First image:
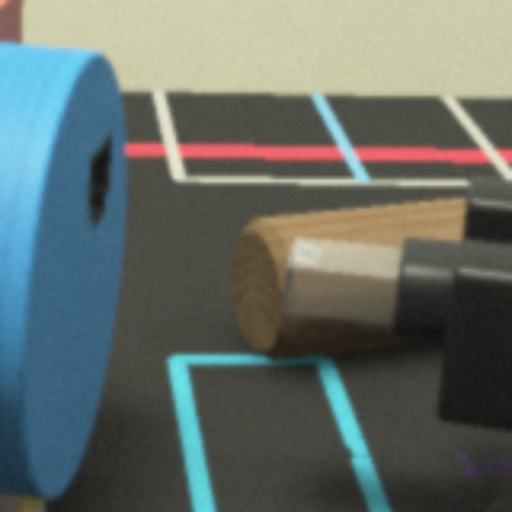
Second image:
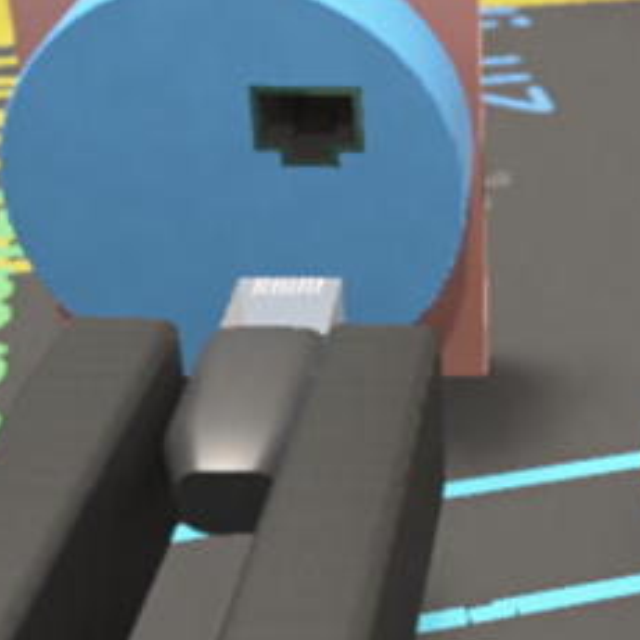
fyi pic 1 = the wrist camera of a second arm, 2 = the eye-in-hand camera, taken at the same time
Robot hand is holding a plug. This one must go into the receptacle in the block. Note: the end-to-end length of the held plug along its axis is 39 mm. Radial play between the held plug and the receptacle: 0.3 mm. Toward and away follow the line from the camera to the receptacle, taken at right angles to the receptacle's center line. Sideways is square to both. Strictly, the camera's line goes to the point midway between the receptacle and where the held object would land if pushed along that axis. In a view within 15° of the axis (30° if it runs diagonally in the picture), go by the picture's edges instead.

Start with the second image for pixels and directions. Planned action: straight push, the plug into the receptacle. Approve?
Not yet. Move the plug 6 mm to the left and 11 mm toward the viewer. Then push it straight in.
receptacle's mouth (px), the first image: (100, 176)
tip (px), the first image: (289, 273)
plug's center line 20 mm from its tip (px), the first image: (435, 289)
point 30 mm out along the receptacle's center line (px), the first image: (318, 198)
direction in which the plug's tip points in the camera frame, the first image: [-0.98, -0.11, 0.17]
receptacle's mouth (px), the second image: (307, 119)
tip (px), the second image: (293, 301)
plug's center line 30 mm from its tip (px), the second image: (246, 447)
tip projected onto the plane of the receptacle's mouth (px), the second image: (324, 202)
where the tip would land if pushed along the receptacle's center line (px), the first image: (99, 252)
